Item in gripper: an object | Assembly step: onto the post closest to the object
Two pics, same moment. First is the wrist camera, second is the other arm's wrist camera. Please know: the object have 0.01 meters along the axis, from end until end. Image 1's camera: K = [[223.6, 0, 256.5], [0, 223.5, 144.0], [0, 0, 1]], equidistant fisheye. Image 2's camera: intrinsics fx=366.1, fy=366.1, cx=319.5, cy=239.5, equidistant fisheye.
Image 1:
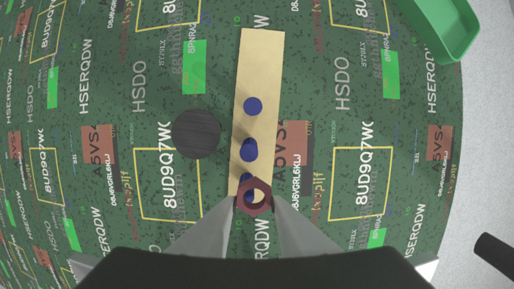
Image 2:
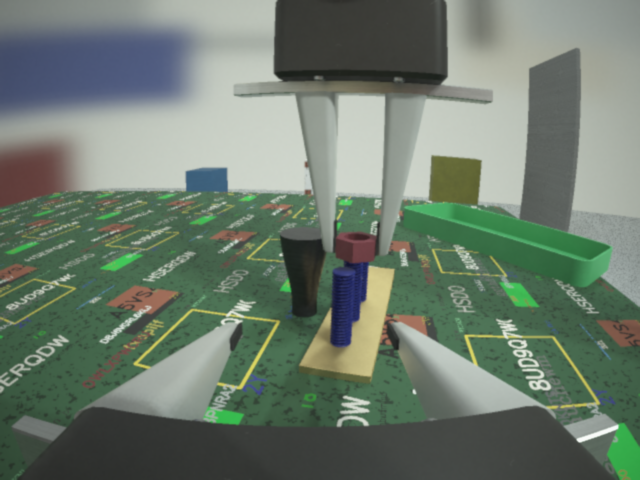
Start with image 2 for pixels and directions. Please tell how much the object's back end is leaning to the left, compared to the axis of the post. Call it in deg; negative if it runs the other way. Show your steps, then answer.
Leading end at (356, 256)
10 mm back along its center line: (357, 237)
If it were straight, that would be at (357, 237)
The difference has a component of 0.0 px to the right
At about 2.01 px/mm, that's 0.0 / 2.01 = 0.0 mm
Its back end leans asin(0.0 / 10) = 0° that way
So: 0
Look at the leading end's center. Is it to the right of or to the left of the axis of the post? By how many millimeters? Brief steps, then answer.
Leading end at (356, 256), post at (343, 270)
Gap along the axis ≈ 6.3 mm
Pushed straight on, it lands at (355, 268)
Its miss has a component of 11.7 px to the right
Scale that way ≈ 1.98 px/mm
Offset = 11.7 / 1.98 = 5.9 mm
So: right, 5.9 mm
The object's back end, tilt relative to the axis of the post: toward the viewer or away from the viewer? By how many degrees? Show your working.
If it were straight, the object would be seen about 71° from end-on
It's seen about 71° from end-on
Its back end leans 71 - 71 = 0°
So: 0°
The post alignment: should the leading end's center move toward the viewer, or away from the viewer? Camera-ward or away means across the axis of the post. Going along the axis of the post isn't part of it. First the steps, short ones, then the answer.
Image 2: leading end at (356, 256), post at (343, 270)
Image 1: leading end at (253, 193), post at (245, 197)
Let g be the gap along the axis, d the offset away from image 2's camera, and s the offset to the right in image 2
s ≈ 5.9 mm
In image 2 it looks 7.4 mm out along the axis: 0.93 g + 0.36 d - 0.01 s = 7.4
In image 1 it looks -2.9 mm out along the axis: 0.36 g - 0.92 d - 0.17 s = -2.9
Solving: g = 6.3 mm, d = 4.5 mm
So: toward
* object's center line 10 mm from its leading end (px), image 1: (253, 199)
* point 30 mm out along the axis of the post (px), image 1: (243, 217)
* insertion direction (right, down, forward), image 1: [-0.02, -0.13, 0.99]
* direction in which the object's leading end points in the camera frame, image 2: [-0.02, 0.96, 0.28]
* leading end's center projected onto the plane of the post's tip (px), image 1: (253, 189)
